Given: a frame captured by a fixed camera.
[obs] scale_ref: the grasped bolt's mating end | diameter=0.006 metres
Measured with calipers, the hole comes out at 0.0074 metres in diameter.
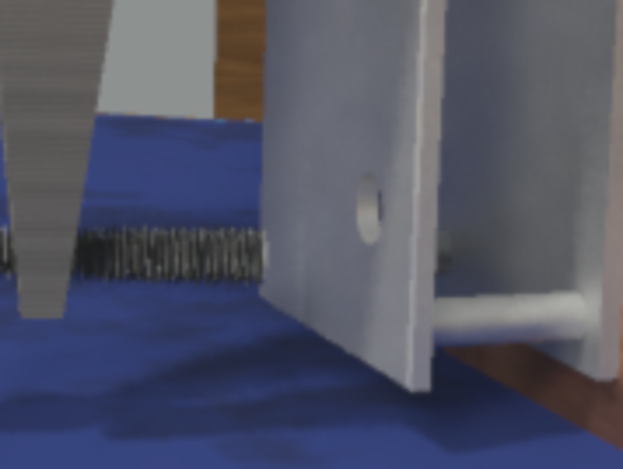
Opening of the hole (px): x=369, y=208
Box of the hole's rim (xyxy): [356, 172, 382, 244]
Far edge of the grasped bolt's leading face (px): x=260, y=257
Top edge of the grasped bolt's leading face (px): x=264, y=228
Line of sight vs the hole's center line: 69°
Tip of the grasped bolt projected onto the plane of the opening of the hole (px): x=354, y=253
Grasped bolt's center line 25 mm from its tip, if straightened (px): x=23, y=266
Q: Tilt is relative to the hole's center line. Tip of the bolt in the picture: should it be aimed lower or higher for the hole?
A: higher
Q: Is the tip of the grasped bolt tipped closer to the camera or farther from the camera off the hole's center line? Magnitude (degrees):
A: Closer, 11°
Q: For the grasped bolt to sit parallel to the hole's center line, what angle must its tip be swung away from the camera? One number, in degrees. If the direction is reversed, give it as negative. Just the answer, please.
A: 11
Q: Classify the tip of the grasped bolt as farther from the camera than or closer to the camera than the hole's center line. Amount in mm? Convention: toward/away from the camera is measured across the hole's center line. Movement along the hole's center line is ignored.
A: Farther, 4.8 mm
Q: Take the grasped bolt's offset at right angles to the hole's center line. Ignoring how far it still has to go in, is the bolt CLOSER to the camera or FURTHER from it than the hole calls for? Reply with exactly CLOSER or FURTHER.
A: FURTHER
